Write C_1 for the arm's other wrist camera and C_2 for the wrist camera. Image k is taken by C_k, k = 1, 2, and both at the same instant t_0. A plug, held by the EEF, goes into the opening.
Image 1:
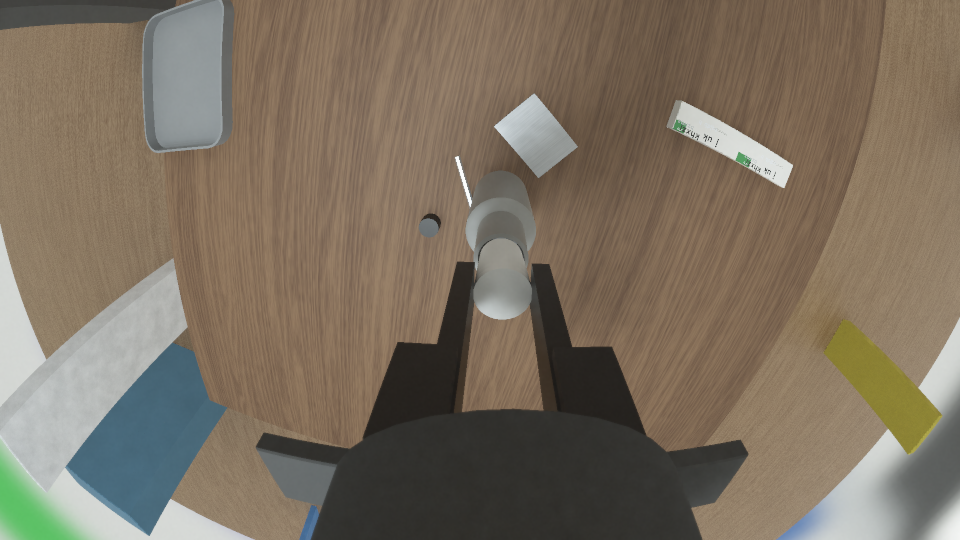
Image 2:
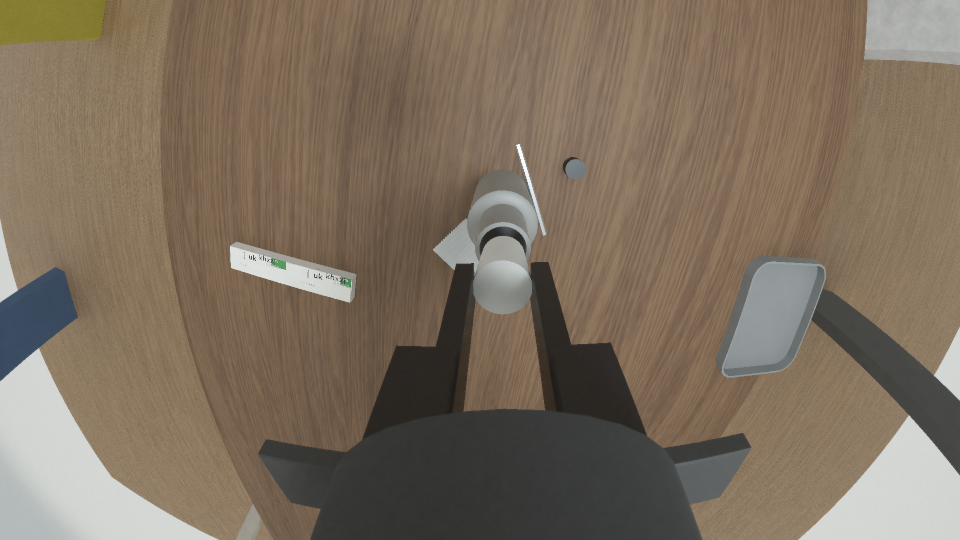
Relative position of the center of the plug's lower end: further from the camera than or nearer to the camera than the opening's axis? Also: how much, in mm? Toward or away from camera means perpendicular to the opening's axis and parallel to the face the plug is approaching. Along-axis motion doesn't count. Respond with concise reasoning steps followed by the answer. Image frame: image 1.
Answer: Image 1: tip at (501, 257), opening at (501, 259)
Image 2: tip at (503, 256), opening at (503, 248)
Let g be the gap along the axis, d the offset away from image 1's camera, and s the offset to the right in image 1
s ≈ 0.0 mm
In image 1 it looks -0.8 mm out along the axis: 0.42 g + 0.91 d = -0.8
In image 2 it looks 3.8 mm out along the axis: 0.35 g - 0.93 d + 0.03 s = 3.8
Solving: g = 3.8 mm, d = -2.6 mm
So: Nearer, 2.6 mm
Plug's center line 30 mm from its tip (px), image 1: (502, 284)
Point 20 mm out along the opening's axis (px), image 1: (501, 275)
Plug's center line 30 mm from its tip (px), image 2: (502, 279)
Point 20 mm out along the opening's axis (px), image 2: (503, 263)
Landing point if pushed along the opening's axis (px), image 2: (503, 253)
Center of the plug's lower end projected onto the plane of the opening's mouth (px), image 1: (501, 255)
